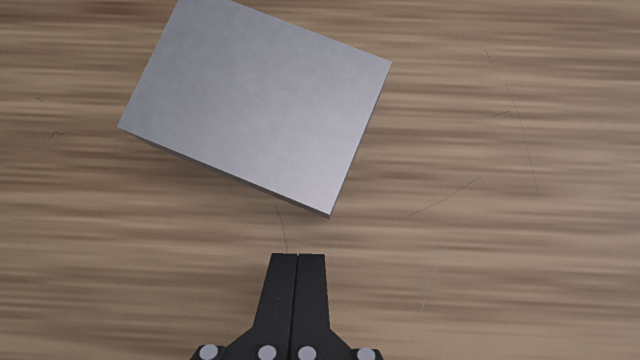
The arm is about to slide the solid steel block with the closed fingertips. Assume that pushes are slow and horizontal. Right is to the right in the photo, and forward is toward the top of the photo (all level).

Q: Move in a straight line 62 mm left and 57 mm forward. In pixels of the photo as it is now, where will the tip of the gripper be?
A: (131, 116)

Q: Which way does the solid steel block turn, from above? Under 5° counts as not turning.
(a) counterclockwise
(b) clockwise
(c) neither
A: b
